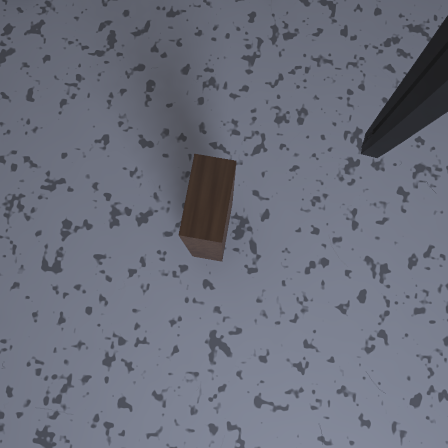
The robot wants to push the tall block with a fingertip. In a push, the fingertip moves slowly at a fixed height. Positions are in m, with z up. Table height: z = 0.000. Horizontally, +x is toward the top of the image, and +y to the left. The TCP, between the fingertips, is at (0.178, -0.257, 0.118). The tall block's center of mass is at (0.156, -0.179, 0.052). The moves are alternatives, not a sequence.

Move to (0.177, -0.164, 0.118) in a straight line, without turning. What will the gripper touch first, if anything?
Nothing

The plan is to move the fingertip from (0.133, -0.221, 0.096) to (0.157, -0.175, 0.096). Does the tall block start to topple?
Yes
